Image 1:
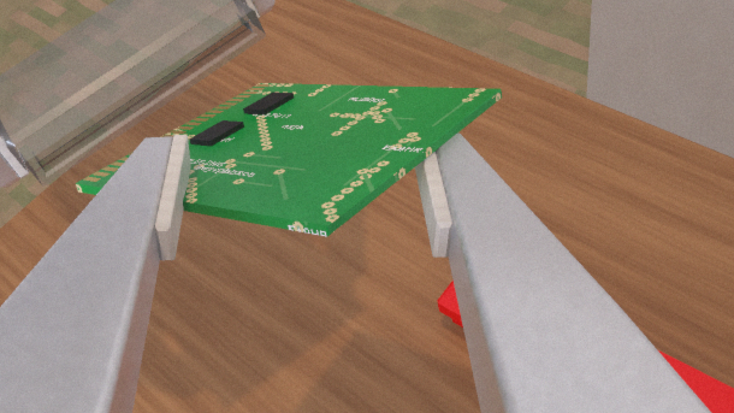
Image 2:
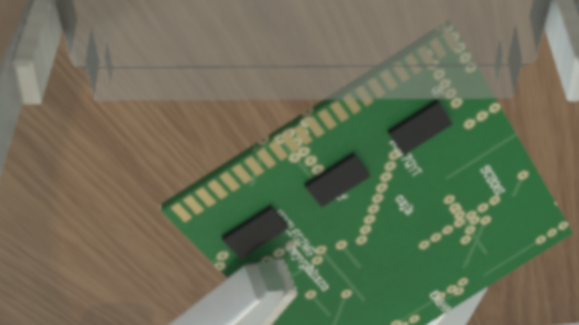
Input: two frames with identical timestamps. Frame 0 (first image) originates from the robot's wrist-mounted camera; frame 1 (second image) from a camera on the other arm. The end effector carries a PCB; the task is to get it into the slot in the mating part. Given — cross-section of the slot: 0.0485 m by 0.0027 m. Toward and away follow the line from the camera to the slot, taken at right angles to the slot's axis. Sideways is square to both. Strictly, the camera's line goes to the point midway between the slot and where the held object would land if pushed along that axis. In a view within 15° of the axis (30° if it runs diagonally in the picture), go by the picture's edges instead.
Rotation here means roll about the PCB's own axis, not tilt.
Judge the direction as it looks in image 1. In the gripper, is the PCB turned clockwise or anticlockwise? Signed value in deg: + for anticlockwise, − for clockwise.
17.4
